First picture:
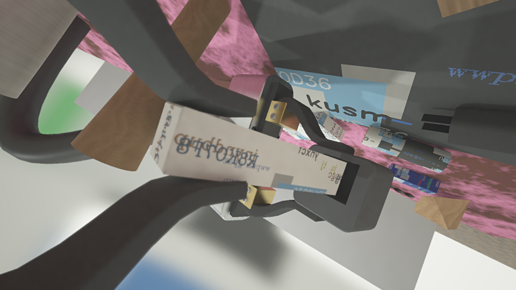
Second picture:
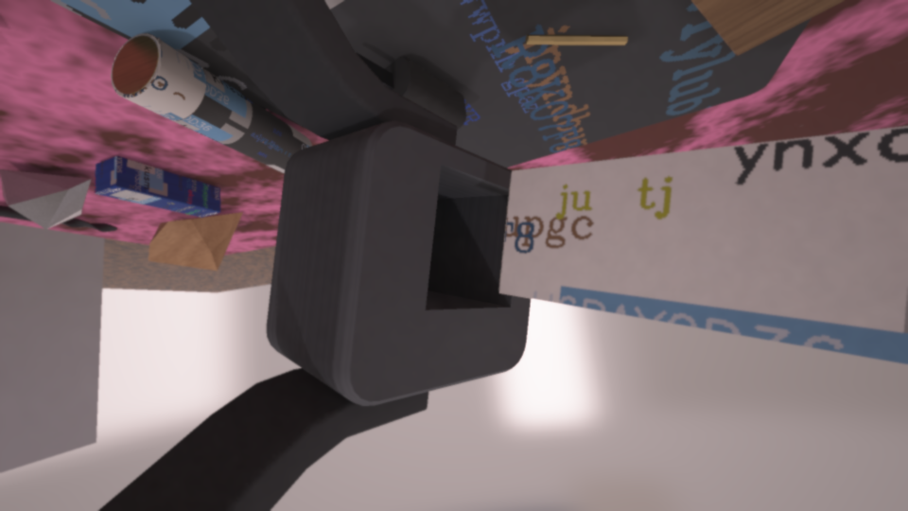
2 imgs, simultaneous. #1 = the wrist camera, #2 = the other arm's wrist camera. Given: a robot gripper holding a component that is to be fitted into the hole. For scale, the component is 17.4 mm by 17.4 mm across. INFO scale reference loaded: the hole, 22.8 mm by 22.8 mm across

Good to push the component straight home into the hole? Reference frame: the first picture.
Yes. It's lined up and straight, so push it straight in.
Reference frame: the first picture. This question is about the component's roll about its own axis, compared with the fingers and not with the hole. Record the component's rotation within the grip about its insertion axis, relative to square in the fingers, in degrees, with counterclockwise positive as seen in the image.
-10°
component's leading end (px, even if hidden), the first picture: (326, 173)
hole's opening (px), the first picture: (334, 177)
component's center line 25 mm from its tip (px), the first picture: (298, 166)
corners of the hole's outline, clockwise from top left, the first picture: (324, 153), (360, 164), (345, 205), (311, 187)
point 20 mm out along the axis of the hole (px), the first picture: (314, 172)
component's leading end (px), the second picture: (535, 238)
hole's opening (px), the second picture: (480, 244)
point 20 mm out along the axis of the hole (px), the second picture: (590, 251)
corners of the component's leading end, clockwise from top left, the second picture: (510, 175), (564, 198), (554, 290), (499, 289)
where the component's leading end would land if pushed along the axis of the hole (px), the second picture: (484, 236)
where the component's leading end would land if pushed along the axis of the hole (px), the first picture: (336, 175)
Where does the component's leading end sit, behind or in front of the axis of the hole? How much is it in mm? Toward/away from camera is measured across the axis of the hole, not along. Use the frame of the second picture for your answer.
1.1 mm behind
